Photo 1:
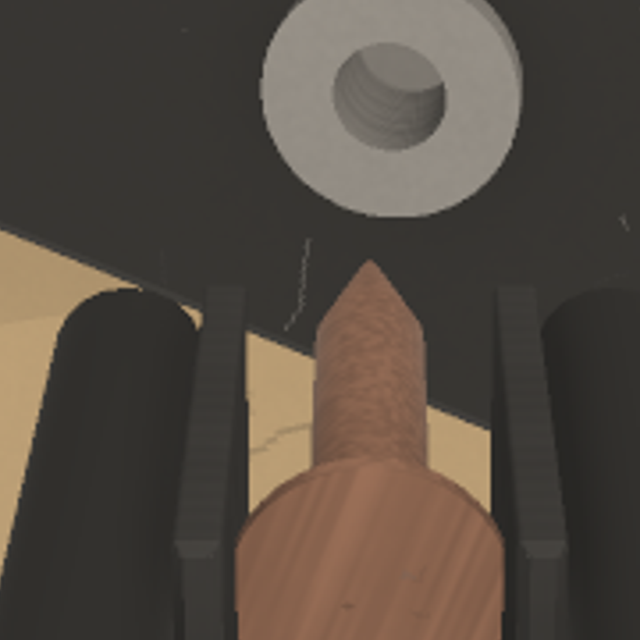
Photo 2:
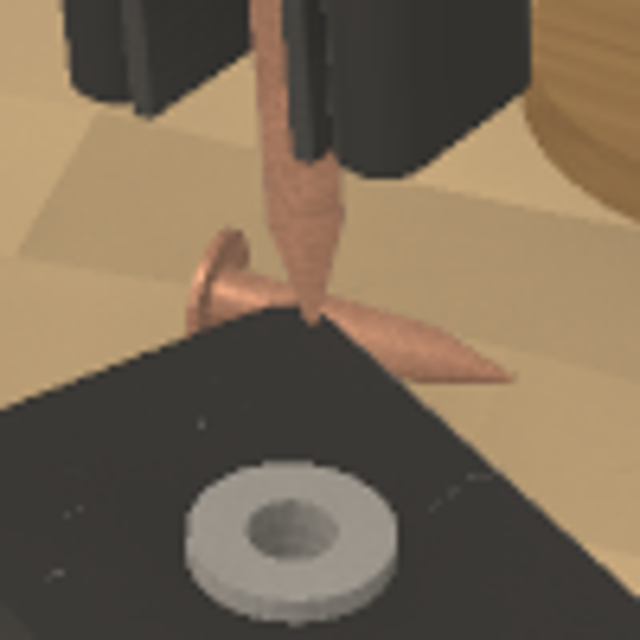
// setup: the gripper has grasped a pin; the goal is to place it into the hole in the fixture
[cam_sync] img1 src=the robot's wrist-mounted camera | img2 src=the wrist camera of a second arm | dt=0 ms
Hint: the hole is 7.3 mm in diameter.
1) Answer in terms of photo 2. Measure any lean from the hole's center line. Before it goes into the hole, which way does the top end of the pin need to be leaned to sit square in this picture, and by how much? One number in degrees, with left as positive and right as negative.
-5.9°
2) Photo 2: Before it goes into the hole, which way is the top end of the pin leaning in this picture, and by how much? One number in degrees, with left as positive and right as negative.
5.9°
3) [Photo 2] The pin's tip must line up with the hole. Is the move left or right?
Left
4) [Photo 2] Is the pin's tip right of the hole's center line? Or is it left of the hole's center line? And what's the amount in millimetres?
Right, 1 mm
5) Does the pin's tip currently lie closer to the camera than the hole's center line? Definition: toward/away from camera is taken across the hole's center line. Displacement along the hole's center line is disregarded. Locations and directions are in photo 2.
No
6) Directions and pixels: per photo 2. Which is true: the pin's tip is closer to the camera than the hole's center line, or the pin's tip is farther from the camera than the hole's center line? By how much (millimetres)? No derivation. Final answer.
Farther, 4 mm
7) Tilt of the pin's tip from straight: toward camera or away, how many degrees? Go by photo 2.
Toward, 6.6°
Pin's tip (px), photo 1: x=369, y=268
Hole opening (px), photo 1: x=389, y=97
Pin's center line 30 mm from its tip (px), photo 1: x=369, y=571
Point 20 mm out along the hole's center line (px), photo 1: x=338, y=225
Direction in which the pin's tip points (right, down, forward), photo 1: [0.00, -0.30, 0.95]
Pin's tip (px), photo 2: x=312, y=321
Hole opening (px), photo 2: x=292, y=530
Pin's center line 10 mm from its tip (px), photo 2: x=304, y=204
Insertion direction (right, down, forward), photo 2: [-0.04, 0.70, 0.71]
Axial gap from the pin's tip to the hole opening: 18 mm
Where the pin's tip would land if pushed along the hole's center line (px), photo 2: x=303, y=500
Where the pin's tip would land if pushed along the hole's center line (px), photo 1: x=410, y=150
